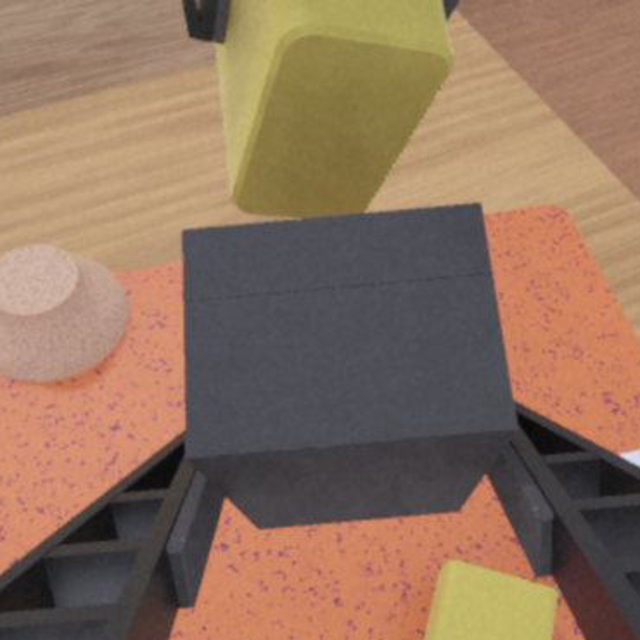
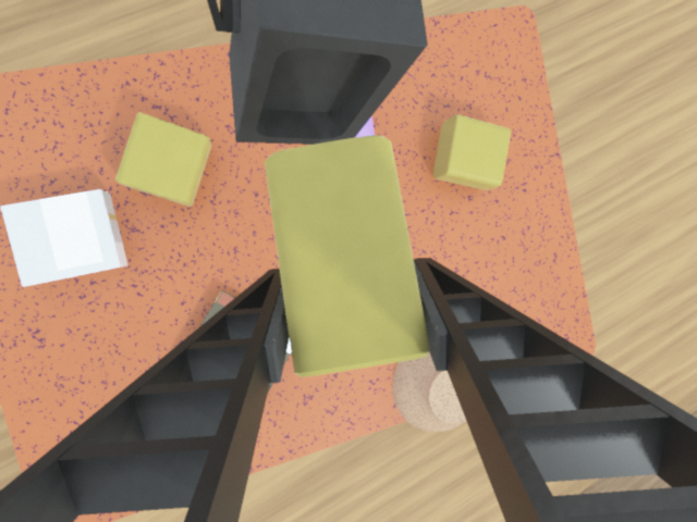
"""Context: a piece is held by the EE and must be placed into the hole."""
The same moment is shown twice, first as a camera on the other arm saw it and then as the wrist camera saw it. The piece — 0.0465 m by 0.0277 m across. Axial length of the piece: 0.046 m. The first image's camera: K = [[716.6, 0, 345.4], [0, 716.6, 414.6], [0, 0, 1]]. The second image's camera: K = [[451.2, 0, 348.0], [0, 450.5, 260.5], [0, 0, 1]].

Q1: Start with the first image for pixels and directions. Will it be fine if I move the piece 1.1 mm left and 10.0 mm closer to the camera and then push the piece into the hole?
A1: No. That move goes the wrong way. Tilt the piece's tail end 2.7° right, pivoting on its leading end. Twist it 20.3° clockwise, as seen from its tail end. Move the piece 1.1 mm left and 10.0 mm farther from the camera. Then push it straight in.

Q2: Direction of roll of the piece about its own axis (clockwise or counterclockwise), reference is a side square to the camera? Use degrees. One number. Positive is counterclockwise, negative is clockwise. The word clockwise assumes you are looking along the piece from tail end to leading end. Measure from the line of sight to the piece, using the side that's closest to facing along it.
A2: 22.9

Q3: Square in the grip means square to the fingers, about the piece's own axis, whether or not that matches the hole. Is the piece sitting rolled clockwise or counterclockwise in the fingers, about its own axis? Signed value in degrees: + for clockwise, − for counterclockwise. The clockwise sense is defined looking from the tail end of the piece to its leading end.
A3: -0.8
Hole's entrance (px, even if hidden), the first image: (339, 310)
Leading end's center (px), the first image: (331, 145)
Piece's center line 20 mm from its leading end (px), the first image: (317, 49)
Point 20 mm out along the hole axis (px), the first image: (330, 210)
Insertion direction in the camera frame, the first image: [0.08, 0.95, -0.30]
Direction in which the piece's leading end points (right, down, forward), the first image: [0.13, 0.95, -0.28]
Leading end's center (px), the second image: (332, 177)
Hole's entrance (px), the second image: (316, 102)
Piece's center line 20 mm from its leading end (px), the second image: (345, 254)
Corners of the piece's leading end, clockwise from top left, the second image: (264, 152), (387, 132), (378, 194), (295, 208)
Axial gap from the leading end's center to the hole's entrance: 26.0 mm
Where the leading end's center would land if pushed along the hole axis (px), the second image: (322, 83)
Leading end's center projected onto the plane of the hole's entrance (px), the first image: (343, 282)

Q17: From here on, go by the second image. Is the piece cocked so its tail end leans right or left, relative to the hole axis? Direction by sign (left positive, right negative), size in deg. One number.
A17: -3.0

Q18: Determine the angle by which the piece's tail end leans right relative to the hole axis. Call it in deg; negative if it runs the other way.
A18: 3.0

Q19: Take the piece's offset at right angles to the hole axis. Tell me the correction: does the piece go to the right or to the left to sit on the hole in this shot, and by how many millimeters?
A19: To the left, 2.1 millimeters

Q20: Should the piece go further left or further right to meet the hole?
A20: left
